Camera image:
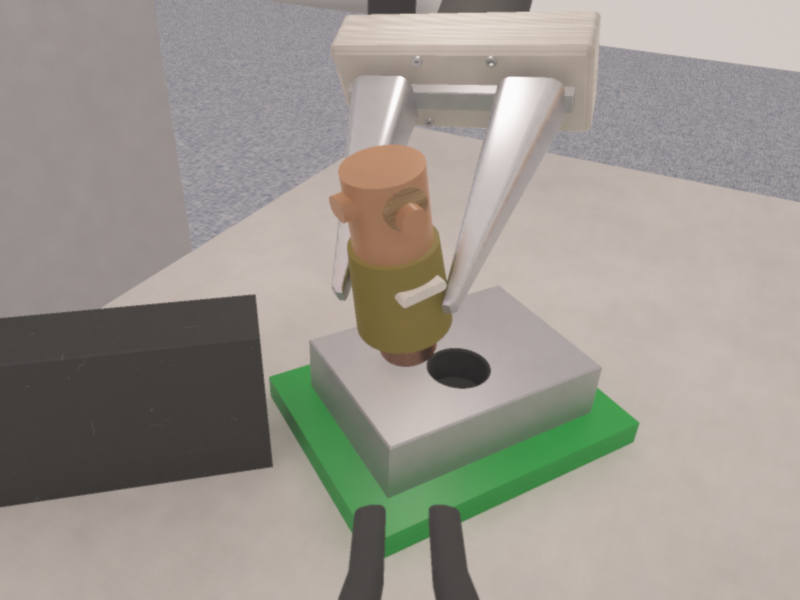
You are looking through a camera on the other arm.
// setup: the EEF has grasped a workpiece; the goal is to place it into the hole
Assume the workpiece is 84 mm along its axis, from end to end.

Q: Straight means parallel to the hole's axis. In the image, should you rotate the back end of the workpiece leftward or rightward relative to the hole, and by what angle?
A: Rightward, 8°

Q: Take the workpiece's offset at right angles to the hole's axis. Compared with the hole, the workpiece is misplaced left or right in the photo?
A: Left

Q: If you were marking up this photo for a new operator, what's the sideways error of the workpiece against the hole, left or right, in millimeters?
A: Left, 21.1 mm

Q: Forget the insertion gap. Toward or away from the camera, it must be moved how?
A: Toward the camera

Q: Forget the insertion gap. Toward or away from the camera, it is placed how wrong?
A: Too far away from the camera

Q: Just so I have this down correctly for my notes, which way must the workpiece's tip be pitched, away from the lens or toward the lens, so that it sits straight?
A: Toward

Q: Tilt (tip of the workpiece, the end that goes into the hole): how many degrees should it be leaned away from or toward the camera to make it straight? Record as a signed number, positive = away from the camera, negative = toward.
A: -8°
